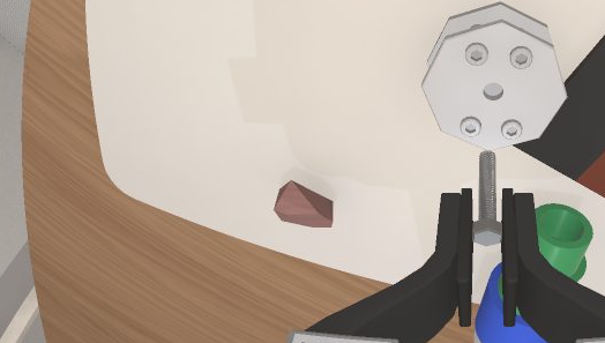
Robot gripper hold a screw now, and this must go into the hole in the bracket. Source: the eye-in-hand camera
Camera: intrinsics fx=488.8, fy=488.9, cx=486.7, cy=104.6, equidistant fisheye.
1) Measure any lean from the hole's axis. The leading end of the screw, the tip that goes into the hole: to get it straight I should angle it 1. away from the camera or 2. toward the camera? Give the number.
1
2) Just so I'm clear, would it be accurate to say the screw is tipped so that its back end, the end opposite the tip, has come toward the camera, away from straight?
No
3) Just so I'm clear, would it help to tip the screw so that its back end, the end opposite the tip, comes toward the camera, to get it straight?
Yes
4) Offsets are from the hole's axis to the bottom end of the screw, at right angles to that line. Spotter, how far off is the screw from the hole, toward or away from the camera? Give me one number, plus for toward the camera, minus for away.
-5.0 mm
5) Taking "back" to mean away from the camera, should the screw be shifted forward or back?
forward
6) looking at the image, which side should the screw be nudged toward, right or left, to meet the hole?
right
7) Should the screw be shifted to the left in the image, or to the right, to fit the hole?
It should be shifted to the right.
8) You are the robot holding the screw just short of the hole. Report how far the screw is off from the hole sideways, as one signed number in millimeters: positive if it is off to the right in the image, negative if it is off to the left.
-1.7 mm
